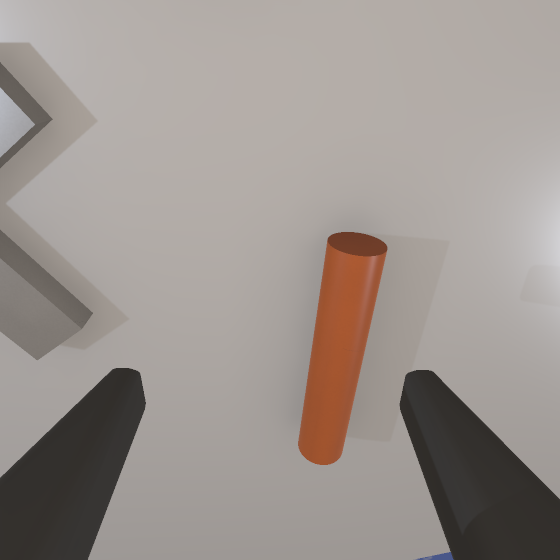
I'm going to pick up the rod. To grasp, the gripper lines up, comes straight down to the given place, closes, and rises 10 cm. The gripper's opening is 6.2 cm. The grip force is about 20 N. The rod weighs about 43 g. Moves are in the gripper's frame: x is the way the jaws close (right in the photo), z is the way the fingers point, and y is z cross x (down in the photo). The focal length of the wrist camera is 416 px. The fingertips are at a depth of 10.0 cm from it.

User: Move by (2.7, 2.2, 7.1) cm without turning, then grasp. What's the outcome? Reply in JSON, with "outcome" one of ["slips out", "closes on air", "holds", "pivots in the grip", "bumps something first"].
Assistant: {"outcome": "holds"}

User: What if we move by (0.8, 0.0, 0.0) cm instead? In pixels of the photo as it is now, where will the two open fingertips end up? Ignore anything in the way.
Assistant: (177, 388) and (436, 390)

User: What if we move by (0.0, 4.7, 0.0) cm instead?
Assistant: (166, 510) and (377, 510)

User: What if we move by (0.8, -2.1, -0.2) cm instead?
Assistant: (163, 319) and (455, 321)

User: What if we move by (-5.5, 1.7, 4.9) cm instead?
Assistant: (33, 327) and (206, 328)

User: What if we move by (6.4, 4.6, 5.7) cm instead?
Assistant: (353, 376) and (503, 377)

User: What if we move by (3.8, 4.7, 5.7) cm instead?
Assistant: (289, 377) and (438, 378)
